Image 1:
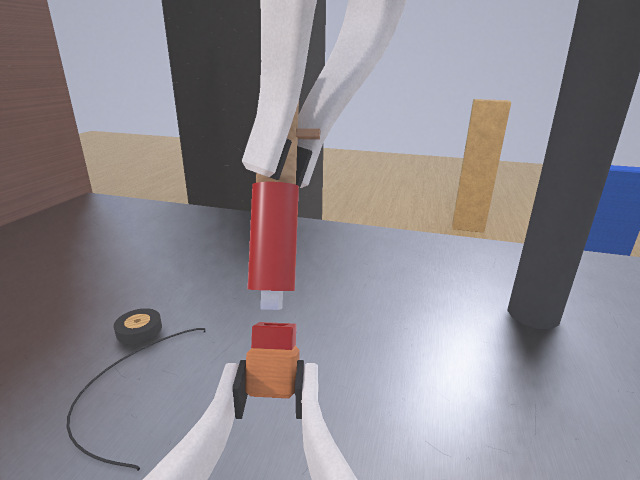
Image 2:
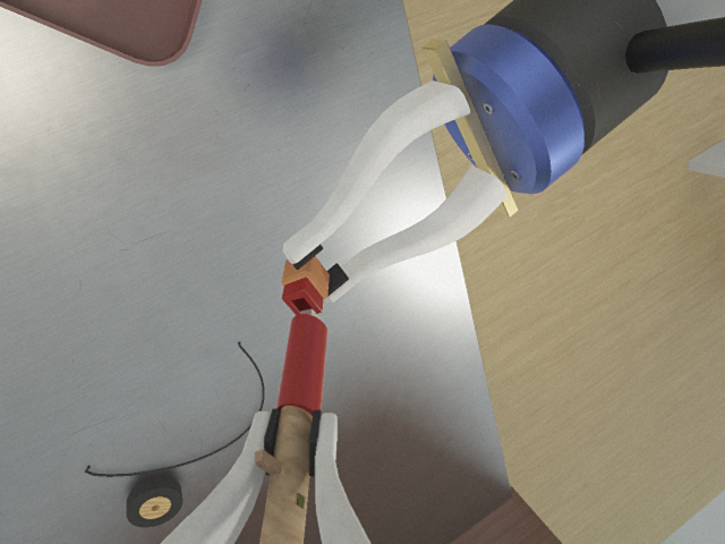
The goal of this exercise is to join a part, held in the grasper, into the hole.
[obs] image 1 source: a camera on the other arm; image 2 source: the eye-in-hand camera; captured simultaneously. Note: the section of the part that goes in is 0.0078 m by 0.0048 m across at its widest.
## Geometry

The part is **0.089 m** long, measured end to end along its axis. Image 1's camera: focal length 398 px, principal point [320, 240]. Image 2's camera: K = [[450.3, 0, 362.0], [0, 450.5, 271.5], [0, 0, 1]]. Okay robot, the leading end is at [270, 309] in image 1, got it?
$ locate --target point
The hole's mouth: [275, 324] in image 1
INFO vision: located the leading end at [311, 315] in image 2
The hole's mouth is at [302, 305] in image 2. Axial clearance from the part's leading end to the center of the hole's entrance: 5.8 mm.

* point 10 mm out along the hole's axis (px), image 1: [276, 296]
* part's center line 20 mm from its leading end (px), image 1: [272, 252]
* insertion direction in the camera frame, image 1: [-0.03, 1.00, -0.08]
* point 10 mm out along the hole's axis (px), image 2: [299, 324]
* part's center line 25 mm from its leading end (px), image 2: [304, 368]
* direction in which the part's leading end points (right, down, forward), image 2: [0.01, -0.67, 0.75]
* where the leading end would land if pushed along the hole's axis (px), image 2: [312, 304]
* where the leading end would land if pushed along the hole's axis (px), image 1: [269, 325]
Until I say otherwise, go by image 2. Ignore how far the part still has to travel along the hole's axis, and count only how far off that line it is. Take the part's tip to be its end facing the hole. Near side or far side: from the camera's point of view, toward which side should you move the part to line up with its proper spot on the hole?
Far side
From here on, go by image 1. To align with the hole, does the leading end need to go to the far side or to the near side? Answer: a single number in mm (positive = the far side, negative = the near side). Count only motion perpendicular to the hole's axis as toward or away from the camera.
3.9
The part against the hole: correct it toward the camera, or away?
away
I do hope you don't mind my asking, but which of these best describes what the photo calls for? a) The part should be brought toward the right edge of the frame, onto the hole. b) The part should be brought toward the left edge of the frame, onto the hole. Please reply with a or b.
a
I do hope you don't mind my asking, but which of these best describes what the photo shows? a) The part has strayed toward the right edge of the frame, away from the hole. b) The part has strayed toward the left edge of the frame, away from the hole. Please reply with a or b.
b
